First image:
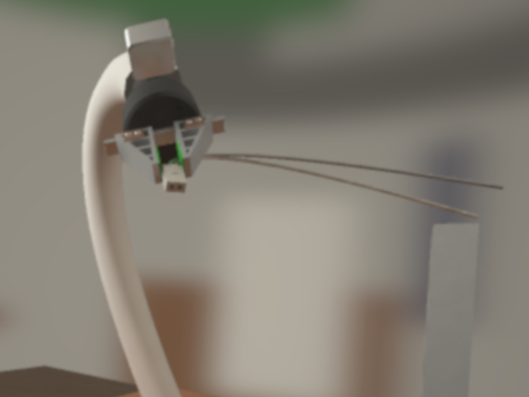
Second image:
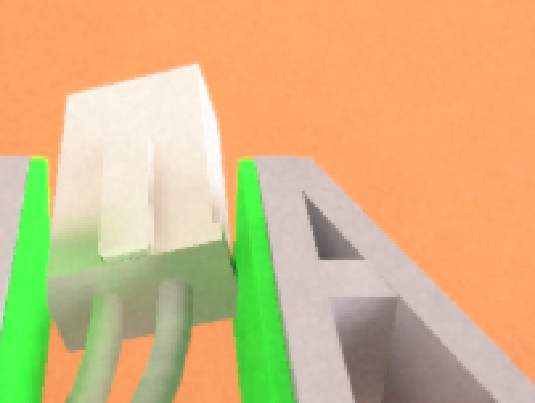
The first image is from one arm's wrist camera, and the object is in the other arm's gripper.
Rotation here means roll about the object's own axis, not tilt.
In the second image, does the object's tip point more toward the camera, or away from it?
Away

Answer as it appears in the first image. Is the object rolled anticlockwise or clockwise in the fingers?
Clockwise
